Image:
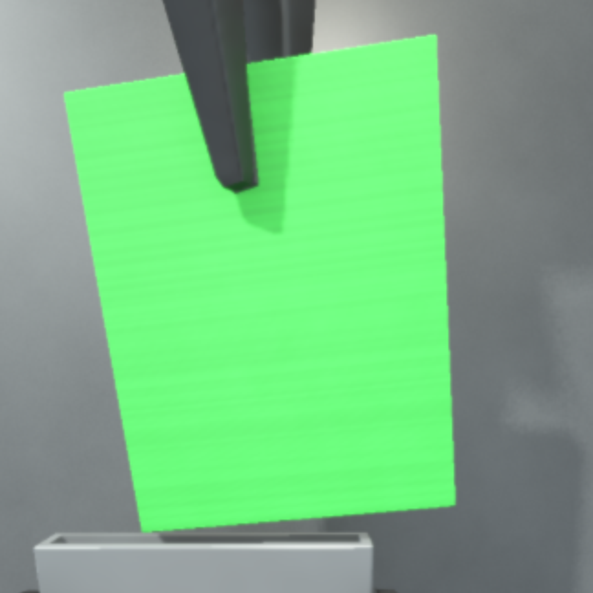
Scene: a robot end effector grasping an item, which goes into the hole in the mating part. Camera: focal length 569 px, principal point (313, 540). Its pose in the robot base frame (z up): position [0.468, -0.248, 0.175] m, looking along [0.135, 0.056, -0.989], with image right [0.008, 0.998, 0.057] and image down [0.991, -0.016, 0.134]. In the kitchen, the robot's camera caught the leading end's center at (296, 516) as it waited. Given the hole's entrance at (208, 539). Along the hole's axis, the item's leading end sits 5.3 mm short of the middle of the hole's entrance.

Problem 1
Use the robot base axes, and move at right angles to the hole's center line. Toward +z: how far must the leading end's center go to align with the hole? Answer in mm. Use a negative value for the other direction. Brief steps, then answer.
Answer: Move to the right ≈ -19.4 mm, along [-0.01, 1.00, -0.05]
Move away from the viewer ≈ 3.2 mm, along [-0.14, -0.05, -0.99]
z: -19.4 × -0.05 + 3.2 × -0.99 = -2.2 mm
Final answer: -2.2

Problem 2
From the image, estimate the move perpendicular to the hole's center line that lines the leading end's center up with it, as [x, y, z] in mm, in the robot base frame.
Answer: [-0.3, -19.5, -2.1]

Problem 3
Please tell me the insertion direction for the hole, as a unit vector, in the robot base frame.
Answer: [0.99, 0.00, -0.14]

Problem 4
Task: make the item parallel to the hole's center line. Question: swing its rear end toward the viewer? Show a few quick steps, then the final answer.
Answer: Leading end at (296, 516)
50 mm back along its center line: (268, 267)
If it were straight, that would be at (294, 264)
The difference has a component of 1.9 px away from the viewer
At about 1.04 px/mm, that's 1.9 / 1.04 = 1.8 mm
Its rear end leans asin(1.8 / 50) = 2° that way, so its leading end points toward the viewer
Final answer: Yes

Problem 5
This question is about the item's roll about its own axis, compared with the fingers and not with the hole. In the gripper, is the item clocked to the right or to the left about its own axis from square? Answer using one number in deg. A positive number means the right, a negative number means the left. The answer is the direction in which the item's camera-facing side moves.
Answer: +27

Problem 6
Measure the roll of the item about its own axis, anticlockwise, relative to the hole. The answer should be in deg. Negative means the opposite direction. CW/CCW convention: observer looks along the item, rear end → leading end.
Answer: -4

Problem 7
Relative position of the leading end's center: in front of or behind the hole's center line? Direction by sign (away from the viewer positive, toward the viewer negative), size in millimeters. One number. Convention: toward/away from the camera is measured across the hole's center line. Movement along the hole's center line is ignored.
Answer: -3.2
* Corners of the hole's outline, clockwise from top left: (48, 543), (61, 535), (359, 534), (361, 542)
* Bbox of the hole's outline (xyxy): [48, 534, 361, 543]
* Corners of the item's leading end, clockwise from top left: (142, 532), (152, 526), (450, 500), (455, 506)
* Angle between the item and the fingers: 0°
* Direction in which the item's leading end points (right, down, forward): [0.10, 0.96, 0.24]
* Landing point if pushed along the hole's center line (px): (296, 540)
